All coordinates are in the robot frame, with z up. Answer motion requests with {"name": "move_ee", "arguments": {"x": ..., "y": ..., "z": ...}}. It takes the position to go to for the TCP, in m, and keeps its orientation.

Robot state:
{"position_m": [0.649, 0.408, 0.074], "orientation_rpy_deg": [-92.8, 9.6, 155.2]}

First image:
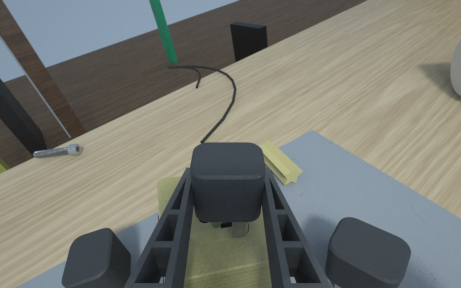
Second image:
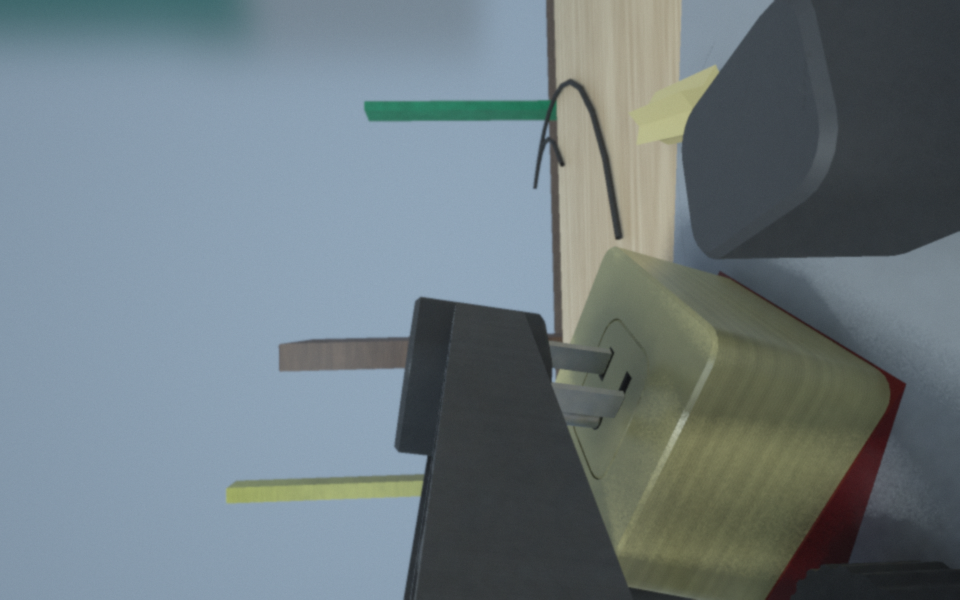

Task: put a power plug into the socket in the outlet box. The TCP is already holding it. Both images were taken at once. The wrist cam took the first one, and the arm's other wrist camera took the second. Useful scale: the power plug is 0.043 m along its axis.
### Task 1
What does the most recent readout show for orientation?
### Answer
[-92.8, 9.6, 155.2]

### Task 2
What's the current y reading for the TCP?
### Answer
0.408
